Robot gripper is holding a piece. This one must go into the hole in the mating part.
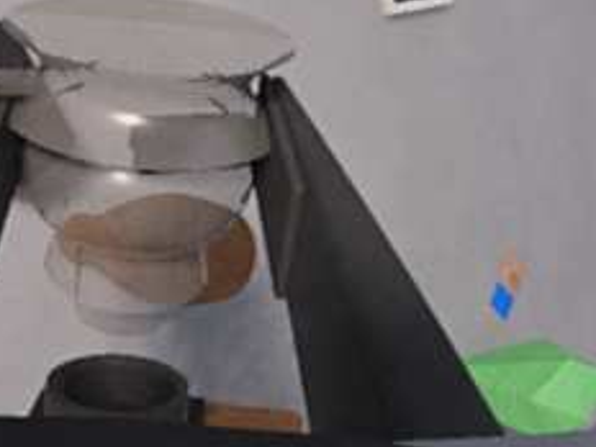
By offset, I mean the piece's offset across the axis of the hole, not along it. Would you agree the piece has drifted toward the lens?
No
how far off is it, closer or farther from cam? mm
farther, 6.5 mm
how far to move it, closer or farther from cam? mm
closer, 6.5 mm
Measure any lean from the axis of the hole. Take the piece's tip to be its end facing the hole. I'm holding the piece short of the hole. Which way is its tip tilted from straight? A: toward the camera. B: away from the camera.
B
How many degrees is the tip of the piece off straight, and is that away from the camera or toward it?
13°, away from the camera
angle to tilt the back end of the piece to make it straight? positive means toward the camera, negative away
-13°
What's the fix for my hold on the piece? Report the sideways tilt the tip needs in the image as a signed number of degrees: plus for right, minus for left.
3°
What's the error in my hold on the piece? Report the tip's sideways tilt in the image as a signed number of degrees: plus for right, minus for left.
-3°
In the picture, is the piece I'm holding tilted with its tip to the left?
Yes
